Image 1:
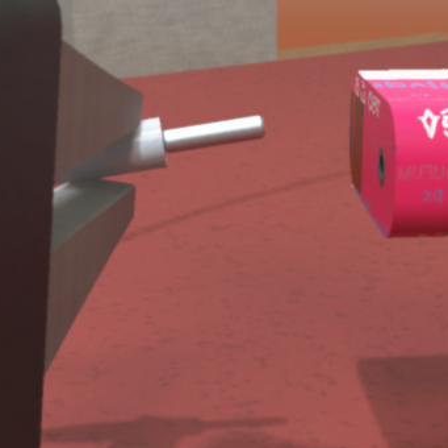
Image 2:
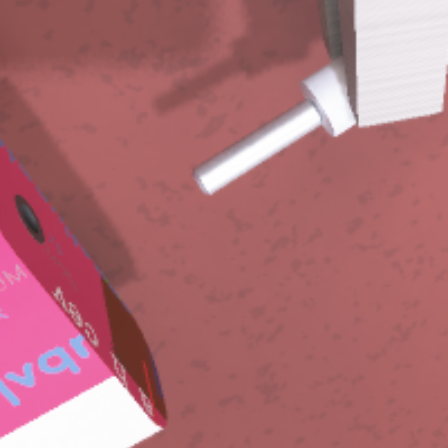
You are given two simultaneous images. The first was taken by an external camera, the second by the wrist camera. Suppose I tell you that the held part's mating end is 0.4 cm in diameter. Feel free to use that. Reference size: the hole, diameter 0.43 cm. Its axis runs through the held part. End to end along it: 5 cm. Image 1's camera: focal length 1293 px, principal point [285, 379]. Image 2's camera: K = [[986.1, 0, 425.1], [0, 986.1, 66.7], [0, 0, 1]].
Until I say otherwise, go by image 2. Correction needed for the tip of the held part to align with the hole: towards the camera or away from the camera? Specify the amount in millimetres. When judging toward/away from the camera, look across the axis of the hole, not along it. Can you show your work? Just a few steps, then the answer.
Image 2: tip at [197, 184], hole at [29, 219]
Image 1: tip at [263, 126], hole at [381, 166]
Let g be the gap along the axis, d the offset away from image 2's camera, and s the offset downward in image 2
s ≈ 5.9 mm
In image 2 it looks 19.2 mm out along the axis: 0.97 g + 0.24 d - 0.01 s = 19.2
In image 1 it looks -7.4 mm across the axis (down is positive): 0.68 d - 0.73 s = -7.4
Solving: g = 21.0 mm, d = -4.5 mm
=> Away, 4.5 mm
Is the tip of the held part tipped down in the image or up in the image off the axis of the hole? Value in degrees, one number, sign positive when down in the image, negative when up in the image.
+4
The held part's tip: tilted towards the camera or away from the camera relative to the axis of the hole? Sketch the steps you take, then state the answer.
If it were straight, the held part would be seen about 85° from end-on
It's seen about 91° from end-on
Its back end leans 91 - 85 = 6° away from the camera, so its tip points towards the camera
=> Towards
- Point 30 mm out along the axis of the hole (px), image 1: [213, 170]
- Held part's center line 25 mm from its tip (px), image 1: [123, 149]
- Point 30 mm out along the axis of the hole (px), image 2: [241, 109]
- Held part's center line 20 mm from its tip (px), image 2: [330, 101]
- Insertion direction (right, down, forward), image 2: [-0.87, 0.46, -0.16]
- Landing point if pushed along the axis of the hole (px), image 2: [43, 265]
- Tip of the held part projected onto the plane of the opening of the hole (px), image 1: [380, 124]
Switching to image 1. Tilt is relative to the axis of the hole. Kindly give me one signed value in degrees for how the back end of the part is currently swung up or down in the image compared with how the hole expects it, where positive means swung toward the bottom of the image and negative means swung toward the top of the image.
+8°
